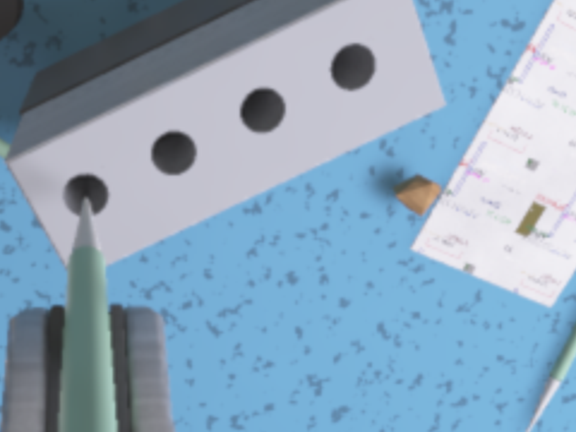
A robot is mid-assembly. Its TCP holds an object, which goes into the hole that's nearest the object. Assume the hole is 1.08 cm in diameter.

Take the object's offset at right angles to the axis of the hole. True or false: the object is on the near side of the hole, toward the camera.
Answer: True
